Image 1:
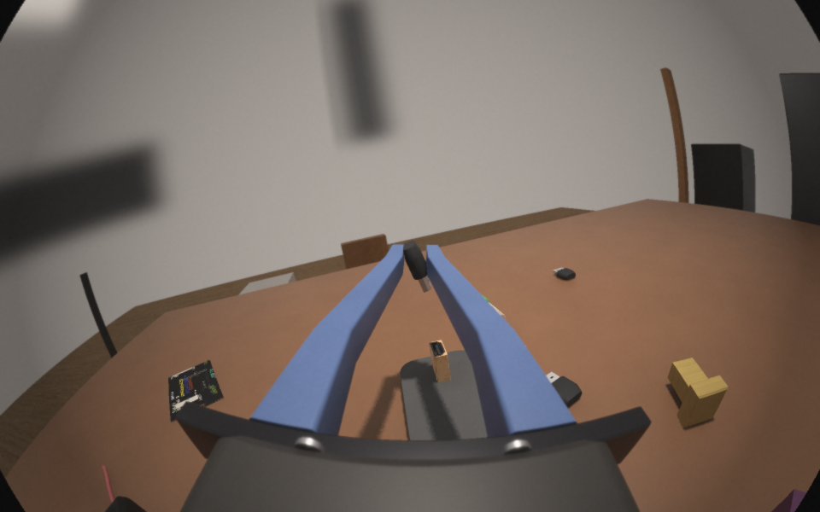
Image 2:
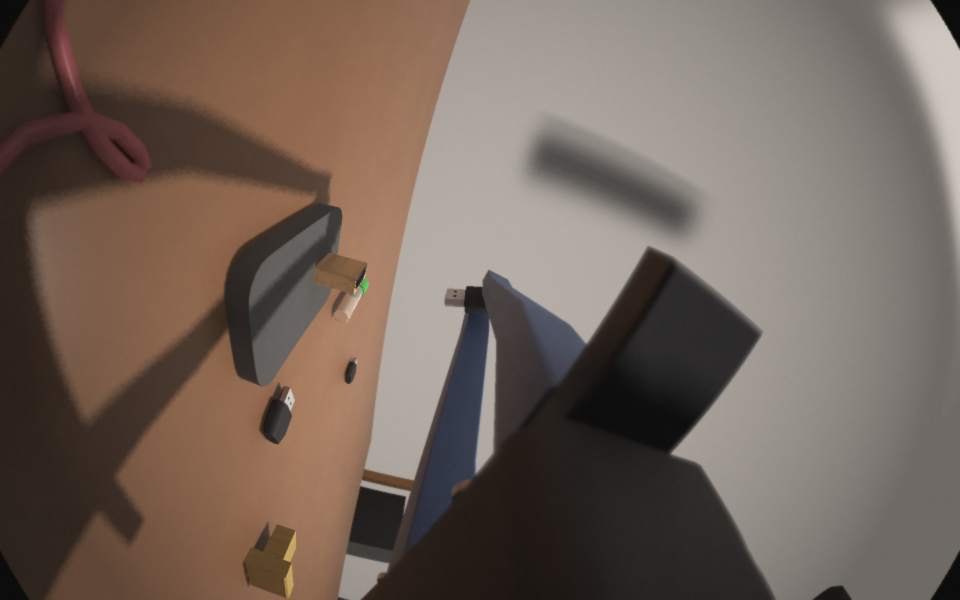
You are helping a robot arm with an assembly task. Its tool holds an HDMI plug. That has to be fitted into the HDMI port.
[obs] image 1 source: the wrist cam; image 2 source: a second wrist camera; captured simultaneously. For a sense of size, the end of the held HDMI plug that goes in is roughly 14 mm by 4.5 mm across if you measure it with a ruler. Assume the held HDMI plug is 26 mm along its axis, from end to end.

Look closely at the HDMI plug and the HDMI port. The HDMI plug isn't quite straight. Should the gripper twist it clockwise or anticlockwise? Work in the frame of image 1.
anticlockwise

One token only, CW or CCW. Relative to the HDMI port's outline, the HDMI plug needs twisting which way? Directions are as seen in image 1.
CCW

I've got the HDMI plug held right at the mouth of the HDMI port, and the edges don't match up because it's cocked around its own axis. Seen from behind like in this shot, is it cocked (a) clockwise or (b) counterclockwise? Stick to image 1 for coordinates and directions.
a

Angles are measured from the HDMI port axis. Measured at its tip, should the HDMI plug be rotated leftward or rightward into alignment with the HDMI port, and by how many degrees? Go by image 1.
Leftward, 14°

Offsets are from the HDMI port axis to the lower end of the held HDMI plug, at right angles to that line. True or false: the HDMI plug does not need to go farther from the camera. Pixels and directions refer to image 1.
True

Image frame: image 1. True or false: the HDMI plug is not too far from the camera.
False

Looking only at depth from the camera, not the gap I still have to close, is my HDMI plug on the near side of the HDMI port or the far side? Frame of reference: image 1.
It's on the far side.
